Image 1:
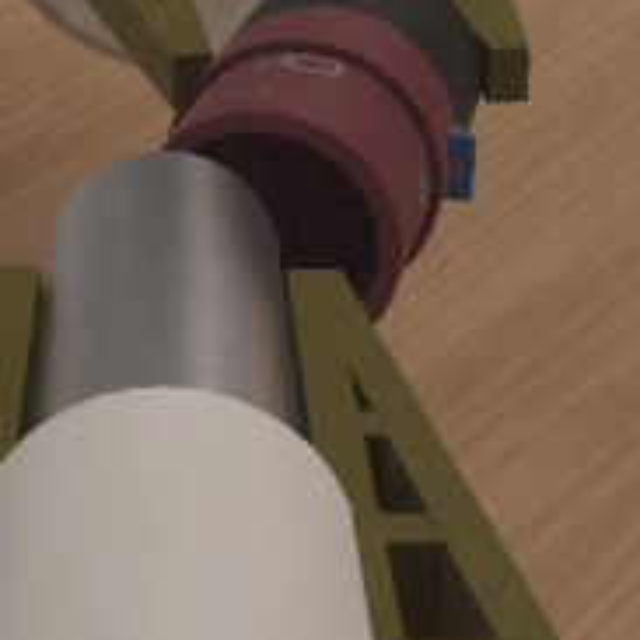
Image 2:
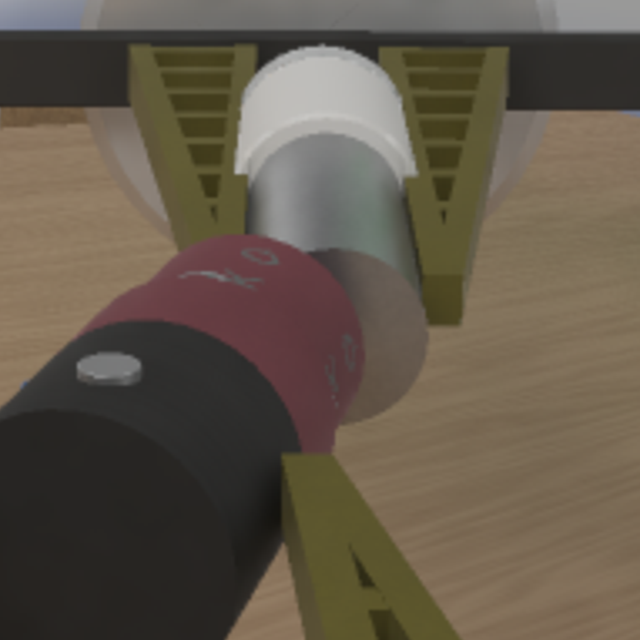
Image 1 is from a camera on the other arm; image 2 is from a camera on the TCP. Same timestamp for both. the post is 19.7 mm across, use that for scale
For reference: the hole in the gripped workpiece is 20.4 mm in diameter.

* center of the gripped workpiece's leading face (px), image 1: (262, 243)
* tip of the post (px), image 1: (163, 258)
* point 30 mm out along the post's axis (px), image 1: (162, 140)
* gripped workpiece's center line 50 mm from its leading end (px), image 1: (355, 77)
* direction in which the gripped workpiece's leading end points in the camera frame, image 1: [-0.28, 0.28, -0.92]
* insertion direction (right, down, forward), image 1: [-0.03, 0.29, -0.95]
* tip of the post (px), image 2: (333, 338)
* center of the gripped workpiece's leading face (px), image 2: (250, 344)
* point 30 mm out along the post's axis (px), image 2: (340, 451)
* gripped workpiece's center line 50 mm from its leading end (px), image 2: (86, 552)
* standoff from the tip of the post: 3.1 mm
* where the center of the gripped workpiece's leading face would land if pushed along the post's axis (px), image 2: (250, 334)
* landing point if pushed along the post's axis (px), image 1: (263, 257)

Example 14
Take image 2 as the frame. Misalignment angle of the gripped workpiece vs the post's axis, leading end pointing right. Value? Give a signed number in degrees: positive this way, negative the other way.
14

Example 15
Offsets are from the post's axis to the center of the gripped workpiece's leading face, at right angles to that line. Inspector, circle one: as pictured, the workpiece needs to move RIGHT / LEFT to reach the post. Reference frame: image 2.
Right

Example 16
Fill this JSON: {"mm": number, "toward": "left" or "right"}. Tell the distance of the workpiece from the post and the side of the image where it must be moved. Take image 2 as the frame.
{"mm": 8.6, "toward": "right"}

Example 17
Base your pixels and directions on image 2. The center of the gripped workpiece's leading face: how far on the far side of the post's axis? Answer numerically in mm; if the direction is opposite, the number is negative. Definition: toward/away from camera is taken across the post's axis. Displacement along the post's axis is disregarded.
-0.4
